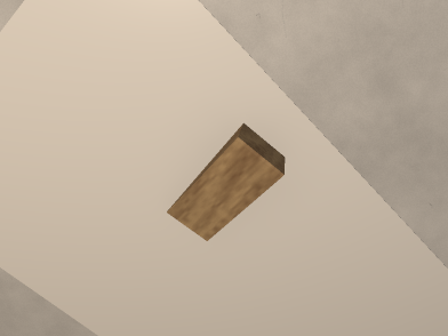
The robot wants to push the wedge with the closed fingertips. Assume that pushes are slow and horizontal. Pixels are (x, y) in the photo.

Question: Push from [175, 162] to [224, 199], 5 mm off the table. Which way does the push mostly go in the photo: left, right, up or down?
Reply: right

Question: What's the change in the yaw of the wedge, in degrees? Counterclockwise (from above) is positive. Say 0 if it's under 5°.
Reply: 43
